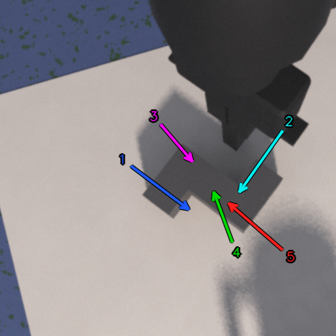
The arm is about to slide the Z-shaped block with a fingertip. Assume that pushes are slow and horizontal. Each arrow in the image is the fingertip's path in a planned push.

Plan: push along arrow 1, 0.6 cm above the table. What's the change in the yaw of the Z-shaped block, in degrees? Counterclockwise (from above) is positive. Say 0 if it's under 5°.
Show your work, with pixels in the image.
The push goes from (131, 166) to (188, 208).
In the image, it goes mostly right.
The center of mass is at (213, 189).
The push's line passes below the center of mass.
Pushing right, below the center of mass, turns it counterclockwise.
Answer: 18
